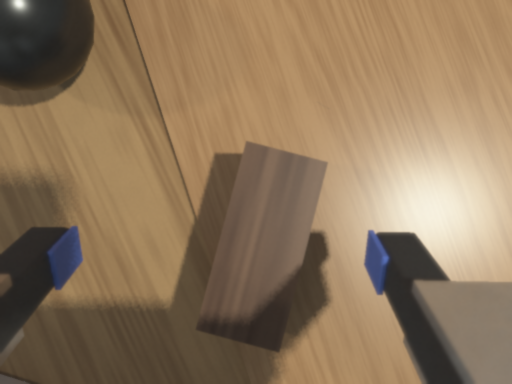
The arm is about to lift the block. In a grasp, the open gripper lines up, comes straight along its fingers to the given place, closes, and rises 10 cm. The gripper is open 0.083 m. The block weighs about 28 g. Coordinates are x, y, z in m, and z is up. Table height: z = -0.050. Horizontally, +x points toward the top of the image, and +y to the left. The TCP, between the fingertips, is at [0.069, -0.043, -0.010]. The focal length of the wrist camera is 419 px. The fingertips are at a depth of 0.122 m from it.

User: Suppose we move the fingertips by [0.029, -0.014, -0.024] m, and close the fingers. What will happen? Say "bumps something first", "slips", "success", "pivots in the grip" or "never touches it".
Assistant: success
